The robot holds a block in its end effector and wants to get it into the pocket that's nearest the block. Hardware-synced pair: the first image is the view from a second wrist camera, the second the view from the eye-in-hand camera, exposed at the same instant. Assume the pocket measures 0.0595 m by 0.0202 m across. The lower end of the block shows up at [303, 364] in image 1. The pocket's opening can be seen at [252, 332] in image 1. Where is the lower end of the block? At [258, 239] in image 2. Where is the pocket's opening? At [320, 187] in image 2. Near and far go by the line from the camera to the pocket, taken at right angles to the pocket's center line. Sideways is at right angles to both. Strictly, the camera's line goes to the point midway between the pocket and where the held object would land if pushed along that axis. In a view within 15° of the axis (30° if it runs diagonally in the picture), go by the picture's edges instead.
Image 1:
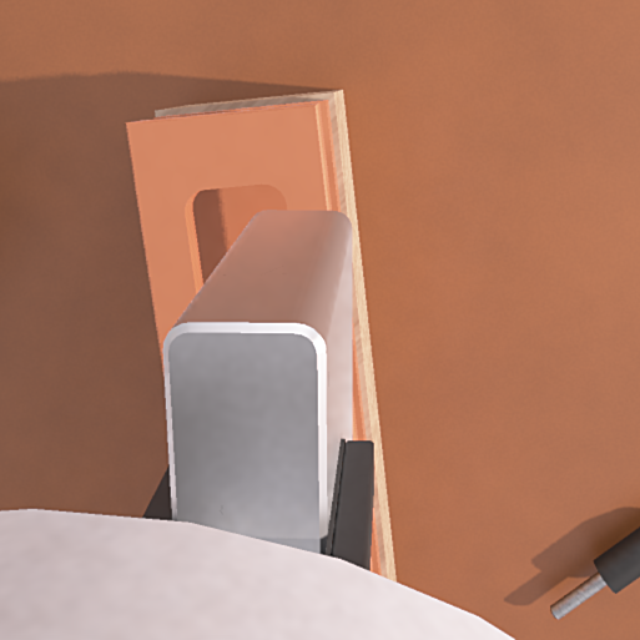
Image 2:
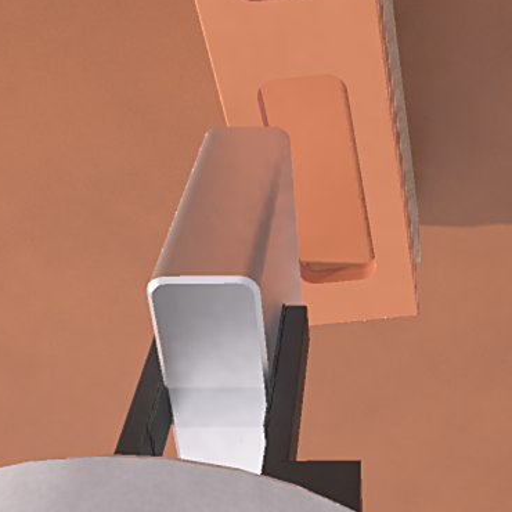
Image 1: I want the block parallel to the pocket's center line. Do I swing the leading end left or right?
Right
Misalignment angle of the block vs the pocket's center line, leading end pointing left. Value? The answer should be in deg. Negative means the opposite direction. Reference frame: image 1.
2
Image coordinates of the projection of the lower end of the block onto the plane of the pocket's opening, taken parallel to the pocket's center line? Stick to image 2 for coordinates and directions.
[267, 190]
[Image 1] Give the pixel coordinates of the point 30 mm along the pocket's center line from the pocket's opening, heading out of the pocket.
[217, 392]
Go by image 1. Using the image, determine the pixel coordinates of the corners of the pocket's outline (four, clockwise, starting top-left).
[181, 192], [283, 182], [318, 465], [221, 474]
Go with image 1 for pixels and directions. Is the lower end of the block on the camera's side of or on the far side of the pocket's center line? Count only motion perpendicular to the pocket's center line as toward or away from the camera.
Camera's side
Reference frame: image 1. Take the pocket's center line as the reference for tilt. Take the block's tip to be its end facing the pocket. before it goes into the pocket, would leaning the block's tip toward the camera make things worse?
yes
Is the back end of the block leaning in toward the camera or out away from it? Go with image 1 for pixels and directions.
away
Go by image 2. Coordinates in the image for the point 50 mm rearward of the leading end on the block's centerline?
[222, 405]
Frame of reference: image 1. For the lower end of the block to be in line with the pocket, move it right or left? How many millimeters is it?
Left, 11 mm
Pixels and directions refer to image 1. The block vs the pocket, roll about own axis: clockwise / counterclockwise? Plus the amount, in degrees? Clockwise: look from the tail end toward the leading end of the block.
Clockwise, 6°
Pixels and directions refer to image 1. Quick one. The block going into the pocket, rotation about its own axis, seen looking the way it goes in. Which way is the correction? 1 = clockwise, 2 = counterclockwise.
2
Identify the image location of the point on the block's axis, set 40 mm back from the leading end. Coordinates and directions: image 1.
[266, 498]
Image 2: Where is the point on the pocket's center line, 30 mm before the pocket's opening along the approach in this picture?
[313, 269]
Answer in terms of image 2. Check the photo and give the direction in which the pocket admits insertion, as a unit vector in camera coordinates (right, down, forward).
[-0.02, -0.56, 0.83]
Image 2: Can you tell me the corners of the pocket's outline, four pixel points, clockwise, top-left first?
[253, 81], [344, 71], [378, 277], [300, 285]
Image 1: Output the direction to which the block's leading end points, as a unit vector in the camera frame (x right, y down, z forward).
[0.00, -0.21, 0.98]
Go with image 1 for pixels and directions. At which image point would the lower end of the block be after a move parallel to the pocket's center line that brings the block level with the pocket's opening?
[315, 329]
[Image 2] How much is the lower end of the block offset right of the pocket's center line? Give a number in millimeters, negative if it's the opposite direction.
-12
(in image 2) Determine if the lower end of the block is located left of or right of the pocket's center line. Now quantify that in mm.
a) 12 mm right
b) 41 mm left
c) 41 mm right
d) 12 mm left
d
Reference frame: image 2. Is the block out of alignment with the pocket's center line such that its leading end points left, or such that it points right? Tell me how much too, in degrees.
Right, 1°
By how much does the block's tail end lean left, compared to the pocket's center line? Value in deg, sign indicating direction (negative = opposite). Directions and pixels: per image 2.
1
